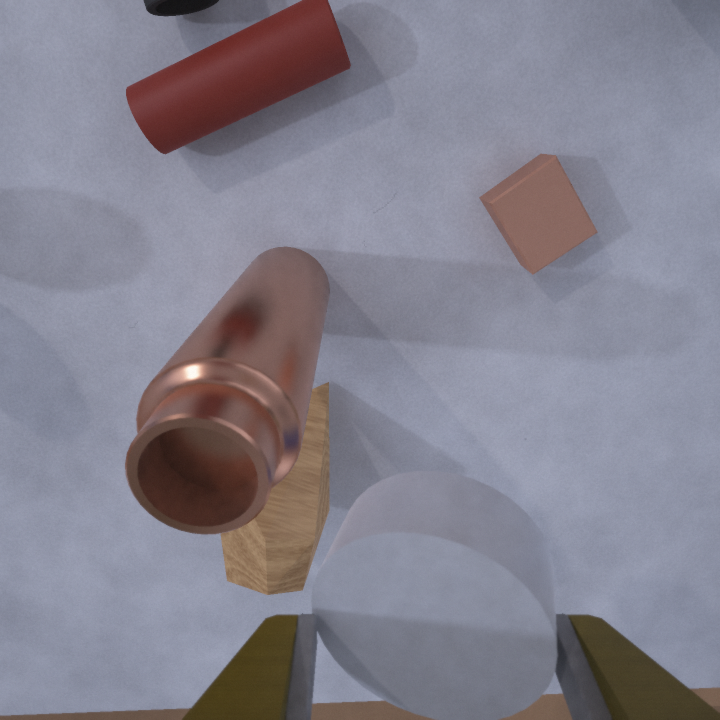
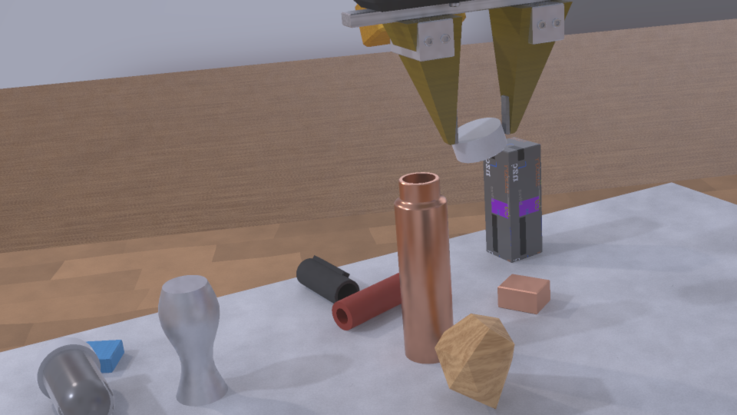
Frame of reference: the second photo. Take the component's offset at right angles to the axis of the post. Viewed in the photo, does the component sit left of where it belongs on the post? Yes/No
No
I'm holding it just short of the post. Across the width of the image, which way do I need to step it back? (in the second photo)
To the left.
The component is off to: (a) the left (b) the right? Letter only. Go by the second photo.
b
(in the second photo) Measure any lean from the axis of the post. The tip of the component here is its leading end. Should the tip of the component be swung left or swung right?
It should be swung left.
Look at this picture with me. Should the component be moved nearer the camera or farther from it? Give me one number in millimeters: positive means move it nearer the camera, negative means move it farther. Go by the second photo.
+9.7 mm
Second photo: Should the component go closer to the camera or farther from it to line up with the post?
Closer
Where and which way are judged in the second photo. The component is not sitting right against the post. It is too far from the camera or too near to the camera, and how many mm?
Too far from the camera, by 9.7 mm.
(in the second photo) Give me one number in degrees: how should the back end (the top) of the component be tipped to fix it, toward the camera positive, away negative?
-7.0°
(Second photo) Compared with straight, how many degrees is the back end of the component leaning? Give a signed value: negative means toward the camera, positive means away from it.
-7.0°
